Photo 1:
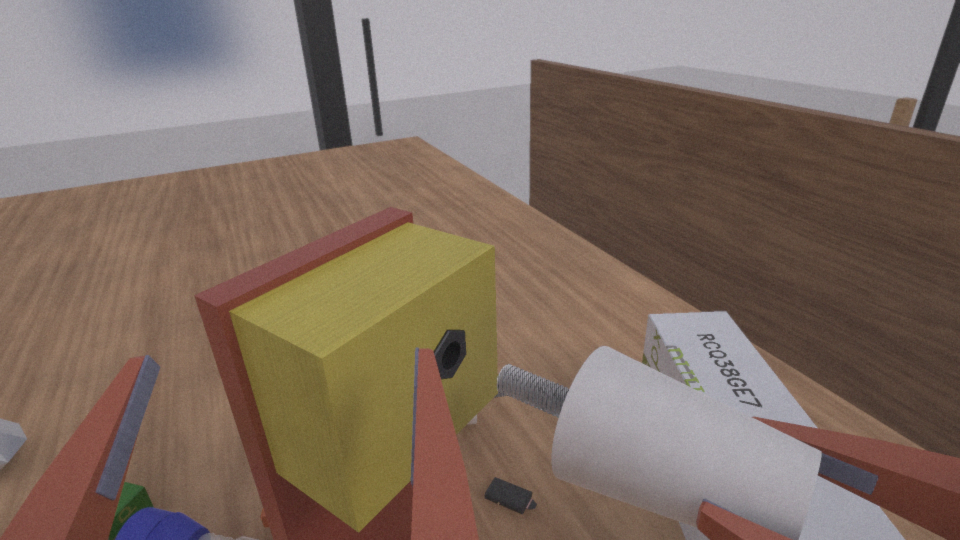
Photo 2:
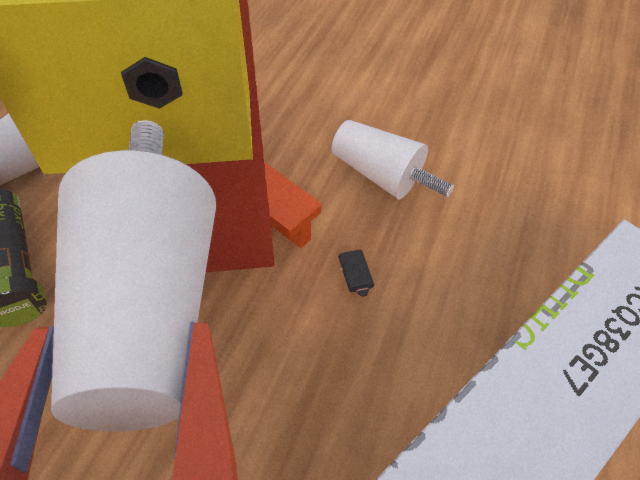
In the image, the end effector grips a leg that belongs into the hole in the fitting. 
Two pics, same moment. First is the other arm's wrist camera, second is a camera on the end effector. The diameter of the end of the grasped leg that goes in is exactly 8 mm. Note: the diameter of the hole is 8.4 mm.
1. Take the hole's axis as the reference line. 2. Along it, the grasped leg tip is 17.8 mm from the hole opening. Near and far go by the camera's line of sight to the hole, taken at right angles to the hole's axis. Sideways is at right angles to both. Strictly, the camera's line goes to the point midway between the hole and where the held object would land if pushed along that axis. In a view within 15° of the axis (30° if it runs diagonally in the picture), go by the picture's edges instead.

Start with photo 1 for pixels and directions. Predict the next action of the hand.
It's lined up and straight, so push it straight in.
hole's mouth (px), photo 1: (451, 355)
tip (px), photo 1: (503, 377)
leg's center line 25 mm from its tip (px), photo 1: (590, 414)
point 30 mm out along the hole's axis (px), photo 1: (544, 394)
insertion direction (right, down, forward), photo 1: [-0.81, -0.25, 0.53]
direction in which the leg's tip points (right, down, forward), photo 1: [-0.81, -0.25, 0.53]
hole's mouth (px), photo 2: (152, 85)
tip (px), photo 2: (147, 131)
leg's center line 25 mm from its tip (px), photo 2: (139, 209)
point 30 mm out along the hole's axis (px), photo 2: (143, 167)
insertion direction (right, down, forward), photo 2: [-0.11, -0.81, 0.58]
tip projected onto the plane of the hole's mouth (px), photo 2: (152, 85)
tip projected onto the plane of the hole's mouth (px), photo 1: (451, 355)
